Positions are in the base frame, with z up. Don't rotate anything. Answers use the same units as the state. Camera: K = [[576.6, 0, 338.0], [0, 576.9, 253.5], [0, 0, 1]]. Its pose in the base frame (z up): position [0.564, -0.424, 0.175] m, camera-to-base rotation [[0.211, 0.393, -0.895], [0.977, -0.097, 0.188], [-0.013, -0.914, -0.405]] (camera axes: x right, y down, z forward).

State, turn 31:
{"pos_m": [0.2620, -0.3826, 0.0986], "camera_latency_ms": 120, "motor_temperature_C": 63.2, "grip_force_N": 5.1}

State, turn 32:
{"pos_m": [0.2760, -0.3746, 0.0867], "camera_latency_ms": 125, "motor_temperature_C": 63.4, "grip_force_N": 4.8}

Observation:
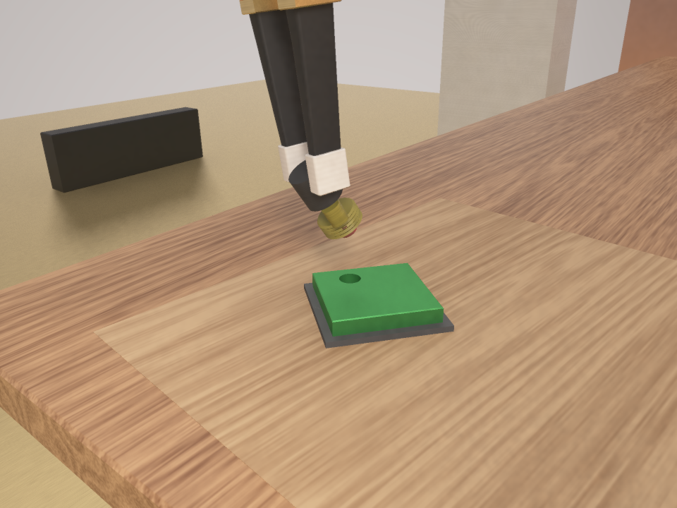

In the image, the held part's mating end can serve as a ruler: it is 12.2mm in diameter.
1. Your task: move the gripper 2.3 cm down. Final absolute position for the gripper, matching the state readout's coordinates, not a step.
[0.2760, -0.3746, 0.0637]

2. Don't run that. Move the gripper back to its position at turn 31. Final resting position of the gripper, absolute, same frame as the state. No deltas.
[0.2620, -0.3826, 0.0986]
